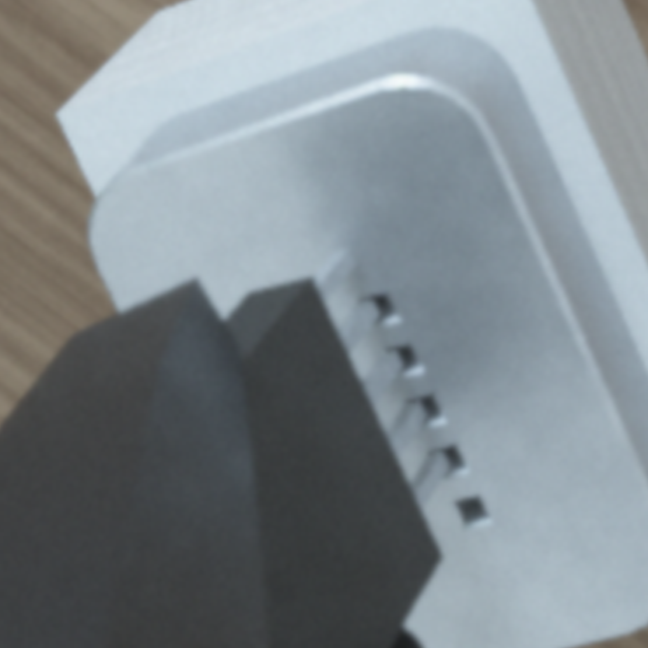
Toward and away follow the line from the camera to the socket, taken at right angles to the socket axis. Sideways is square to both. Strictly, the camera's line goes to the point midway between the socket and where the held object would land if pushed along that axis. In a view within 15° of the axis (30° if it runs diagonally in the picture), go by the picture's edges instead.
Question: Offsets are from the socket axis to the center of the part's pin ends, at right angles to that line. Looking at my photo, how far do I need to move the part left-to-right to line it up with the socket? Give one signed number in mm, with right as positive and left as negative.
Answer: +3 mm
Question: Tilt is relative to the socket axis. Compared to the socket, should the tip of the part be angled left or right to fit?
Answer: Left.
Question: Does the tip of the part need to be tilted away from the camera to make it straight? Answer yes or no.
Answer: yes
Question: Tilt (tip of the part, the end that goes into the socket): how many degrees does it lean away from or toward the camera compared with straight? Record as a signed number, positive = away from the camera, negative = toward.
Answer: -7°
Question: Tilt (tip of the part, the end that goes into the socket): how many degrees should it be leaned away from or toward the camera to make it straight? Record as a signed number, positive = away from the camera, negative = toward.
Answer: 7°
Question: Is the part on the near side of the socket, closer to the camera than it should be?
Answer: Yes
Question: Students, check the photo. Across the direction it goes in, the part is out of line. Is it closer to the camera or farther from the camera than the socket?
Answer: Closer
